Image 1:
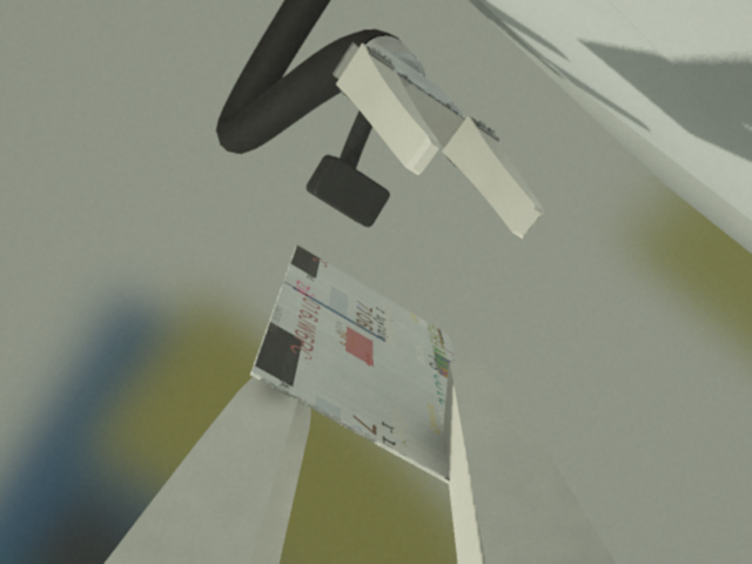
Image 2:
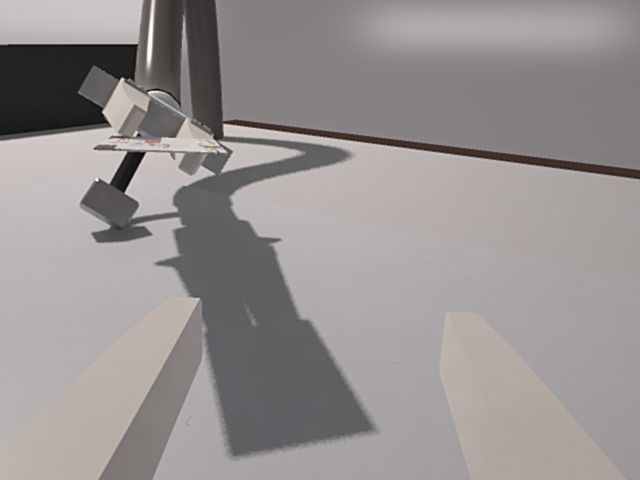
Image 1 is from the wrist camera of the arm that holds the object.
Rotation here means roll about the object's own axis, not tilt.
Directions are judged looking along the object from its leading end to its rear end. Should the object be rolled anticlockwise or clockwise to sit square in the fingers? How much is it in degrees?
clockwise, 30°

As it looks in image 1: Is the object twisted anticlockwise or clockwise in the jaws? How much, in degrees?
clockwise, 30°

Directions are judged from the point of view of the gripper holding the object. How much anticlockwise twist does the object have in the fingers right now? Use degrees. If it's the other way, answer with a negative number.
-30

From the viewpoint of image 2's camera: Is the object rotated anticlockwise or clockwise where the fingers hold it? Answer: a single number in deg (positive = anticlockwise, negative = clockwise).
30
